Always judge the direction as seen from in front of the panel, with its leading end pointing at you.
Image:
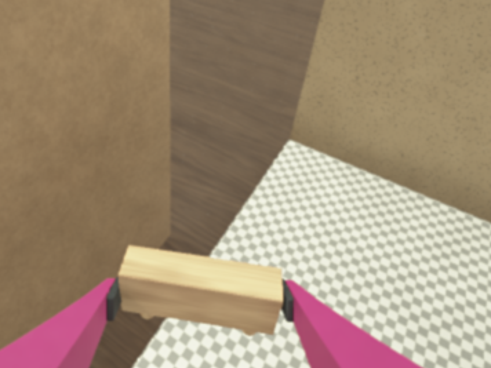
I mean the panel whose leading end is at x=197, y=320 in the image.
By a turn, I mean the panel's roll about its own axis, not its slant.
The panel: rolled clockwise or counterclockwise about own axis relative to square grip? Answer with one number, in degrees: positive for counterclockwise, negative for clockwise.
7.8

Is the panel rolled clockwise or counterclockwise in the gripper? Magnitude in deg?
counterclockwise, 7.8 degrees

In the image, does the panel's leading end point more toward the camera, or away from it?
away
